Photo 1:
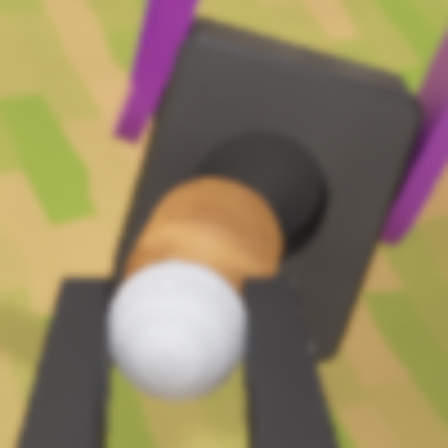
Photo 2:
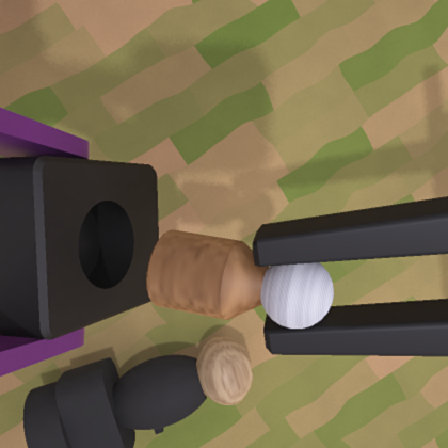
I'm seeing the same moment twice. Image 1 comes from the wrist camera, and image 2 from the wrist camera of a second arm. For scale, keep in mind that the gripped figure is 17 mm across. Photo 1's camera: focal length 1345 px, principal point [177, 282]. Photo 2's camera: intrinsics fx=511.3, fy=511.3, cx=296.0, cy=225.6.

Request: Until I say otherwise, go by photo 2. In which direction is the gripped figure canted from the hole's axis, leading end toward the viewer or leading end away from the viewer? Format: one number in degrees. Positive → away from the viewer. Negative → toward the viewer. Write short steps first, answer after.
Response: Leading end at [165, 267]
30 mm back along its center line: [297, 291]
If it were straight, that would be at [296, 272]
The difference has a component of 3.1 px away from the viewer
At about 1.34 px/mm, that's 3.1 / 1.34 = 2.3 mm
Its tail end leans asin(2.3 / 30) = 4° that way, so its leading end points toward the viewer
=> -4
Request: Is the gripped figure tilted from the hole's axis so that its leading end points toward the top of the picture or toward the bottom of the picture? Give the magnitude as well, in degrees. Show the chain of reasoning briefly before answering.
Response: Leading end at [165, 267]
30 mm back along its center line: [297, 291]
If it were straight, that would be at [296, 272]
The difference has a component of 19.7 px toward the bottom of the picture
At about 4.89 px/mm, that's 19.7 / 4.89 = 4.0 mm
Its tail end leans asin(4.0 / 30) = 8° that way, so its leading end points toward the top of the picture
=> up, 8 deg
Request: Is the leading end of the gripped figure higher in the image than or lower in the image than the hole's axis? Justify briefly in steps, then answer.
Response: Leading end at [165, 267], hole at [108, 244]
Gap along the axis ≈ 11.4 mm
Pushed straight in, it lands at [120, 265]
Its miss has a component of 21.0 px toward the bottom of the picture
Scale that way ≈ 4.52 px/mm
Offset = 21.0 / 4.52 = 4.6 mm
=> lower
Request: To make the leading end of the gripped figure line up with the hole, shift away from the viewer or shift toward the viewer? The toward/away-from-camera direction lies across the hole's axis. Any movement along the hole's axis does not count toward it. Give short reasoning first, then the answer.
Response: Photo 2: leading end at [165, 267], hole at [108, 244]
Photo 1: leading end at [215, 241], hole at [258, 199]
Let g be the gap along the axis, d the offset away from photo 2's camera, and s the offset downward in photo 2
s ≈ 4.7 mm
In photo 2 it looks 11.8 mm out along the axis: 0.81 g + 0.59 d - 0.01 s = 11.8
In photo 1 it looks 4.5 mm out along the axis: 0.3 g + 0.79 d - 0.54 s = 4.5
Solving: g = 11.2 mm, d = 4.6 mm
=> toward
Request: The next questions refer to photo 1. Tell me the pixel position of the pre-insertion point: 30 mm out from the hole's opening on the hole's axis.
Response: [270, 274]
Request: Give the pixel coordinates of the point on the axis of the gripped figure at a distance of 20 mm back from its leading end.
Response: [191, 298]
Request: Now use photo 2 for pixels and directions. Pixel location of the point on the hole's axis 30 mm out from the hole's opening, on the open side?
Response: [236, 247]
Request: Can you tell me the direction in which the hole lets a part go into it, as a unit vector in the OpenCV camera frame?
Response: [-0.96, -0.01, 0.28]
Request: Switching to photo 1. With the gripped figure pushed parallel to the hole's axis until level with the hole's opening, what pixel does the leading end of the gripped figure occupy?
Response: [213, 214]
